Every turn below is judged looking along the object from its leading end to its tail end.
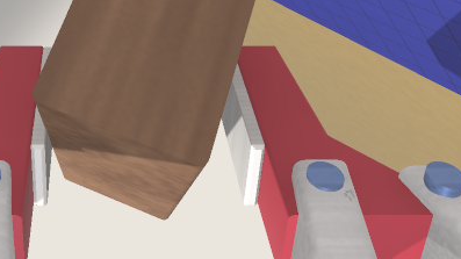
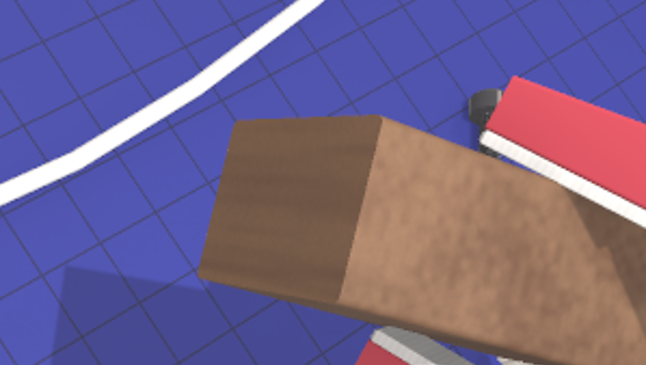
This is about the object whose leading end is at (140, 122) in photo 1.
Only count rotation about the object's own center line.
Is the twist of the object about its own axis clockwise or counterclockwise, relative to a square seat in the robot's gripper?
Counterclockwise
